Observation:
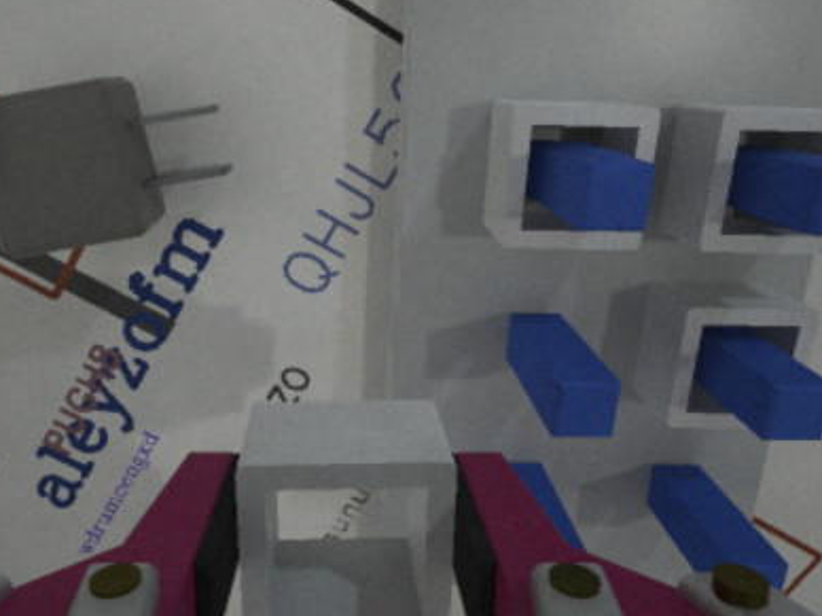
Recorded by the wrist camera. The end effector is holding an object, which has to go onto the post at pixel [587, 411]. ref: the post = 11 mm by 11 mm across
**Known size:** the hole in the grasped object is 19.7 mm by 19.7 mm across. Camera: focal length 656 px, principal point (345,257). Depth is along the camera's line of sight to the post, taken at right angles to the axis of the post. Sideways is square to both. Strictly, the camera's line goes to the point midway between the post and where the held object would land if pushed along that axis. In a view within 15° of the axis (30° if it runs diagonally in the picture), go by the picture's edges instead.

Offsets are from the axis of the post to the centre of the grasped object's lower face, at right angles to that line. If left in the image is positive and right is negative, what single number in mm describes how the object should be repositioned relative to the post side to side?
-41 mm
